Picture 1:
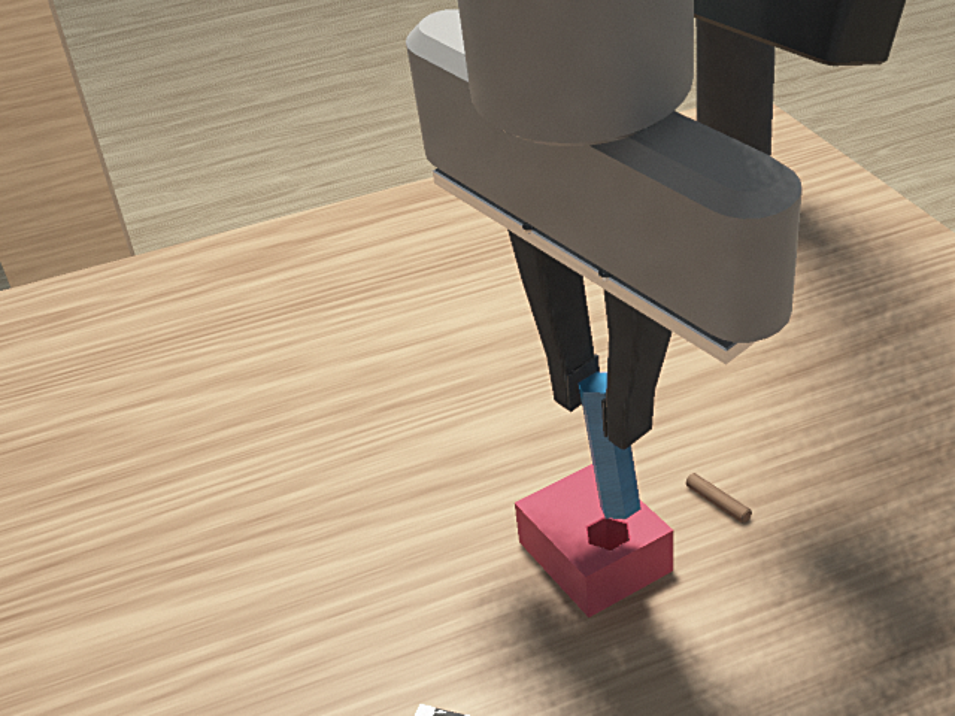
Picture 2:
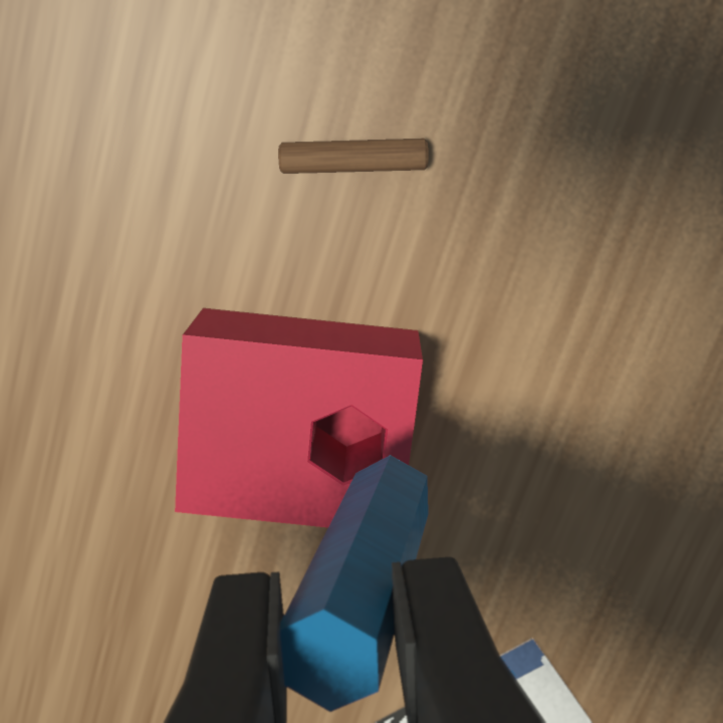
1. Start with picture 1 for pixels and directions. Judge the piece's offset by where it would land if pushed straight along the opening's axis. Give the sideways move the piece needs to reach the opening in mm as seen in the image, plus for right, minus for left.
-5.1 mm
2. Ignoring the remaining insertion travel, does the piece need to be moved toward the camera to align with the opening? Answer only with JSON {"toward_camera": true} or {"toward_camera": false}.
{"toward_camera": false}
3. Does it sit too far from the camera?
No.
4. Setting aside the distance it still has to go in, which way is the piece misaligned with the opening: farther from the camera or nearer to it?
Nearer
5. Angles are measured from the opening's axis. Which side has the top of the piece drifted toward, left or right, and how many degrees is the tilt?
Left, 5°
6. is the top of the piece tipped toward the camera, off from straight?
no
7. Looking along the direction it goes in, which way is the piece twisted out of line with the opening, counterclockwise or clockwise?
It's twisted 9° counterclockwise out of line.
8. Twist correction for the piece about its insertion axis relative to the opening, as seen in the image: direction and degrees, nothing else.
clockwise 9°
